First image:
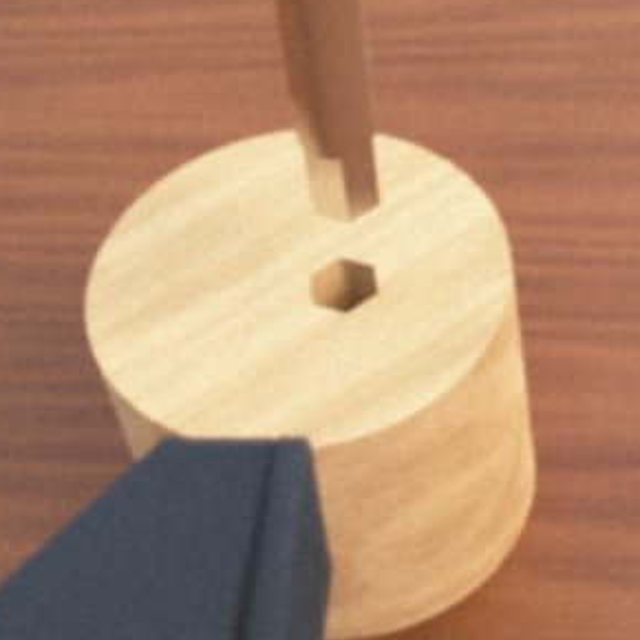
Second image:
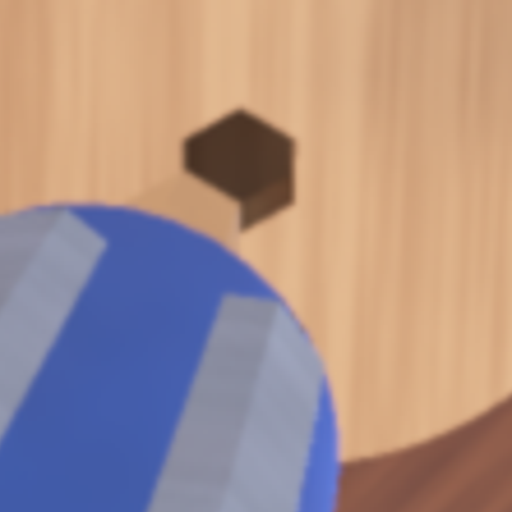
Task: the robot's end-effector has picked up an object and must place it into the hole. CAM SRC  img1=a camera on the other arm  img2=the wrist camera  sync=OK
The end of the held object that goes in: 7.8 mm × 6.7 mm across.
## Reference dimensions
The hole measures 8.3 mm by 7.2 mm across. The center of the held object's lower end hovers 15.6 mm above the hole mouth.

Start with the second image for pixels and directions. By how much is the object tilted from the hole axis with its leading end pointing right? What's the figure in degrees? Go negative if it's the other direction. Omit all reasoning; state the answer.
+5
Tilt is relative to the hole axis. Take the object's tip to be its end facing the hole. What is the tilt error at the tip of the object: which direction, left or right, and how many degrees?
Right, 5°
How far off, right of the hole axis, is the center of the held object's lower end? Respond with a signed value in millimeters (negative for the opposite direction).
-4
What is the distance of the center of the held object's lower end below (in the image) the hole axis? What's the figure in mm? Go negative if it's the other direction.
+1
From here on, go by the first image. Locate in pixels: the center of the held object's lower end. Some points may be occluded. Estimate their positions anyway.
(345, 197)
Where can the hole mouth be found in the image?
(343, 284)
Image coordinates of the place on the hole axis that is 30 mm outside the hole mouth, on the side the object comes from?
(297, 72)
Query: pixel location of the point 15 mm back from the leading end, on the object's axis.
(331, 92)
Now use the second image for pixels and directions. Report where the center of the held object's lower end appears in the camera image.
(183, 233)
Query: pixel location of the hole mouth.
(239, 171)
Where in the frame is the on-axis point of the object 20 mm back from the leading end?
(146, 316)
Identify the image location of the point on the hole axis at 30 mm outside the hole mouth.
(246, 282)
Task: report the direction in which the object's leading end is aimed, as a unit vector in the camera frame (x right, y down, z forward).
[0.12, -0.37, 0.92]
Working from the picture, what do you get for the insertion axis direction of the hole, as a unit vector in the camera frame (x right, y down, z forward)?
[0.03, -0.37, 0.93]
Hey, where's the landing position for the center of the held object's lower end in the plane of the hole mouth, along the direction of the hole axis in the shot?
(184, 179)
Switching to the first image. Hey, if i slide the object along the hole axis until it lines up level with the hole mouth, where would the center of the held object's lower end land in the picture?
(366, 300)
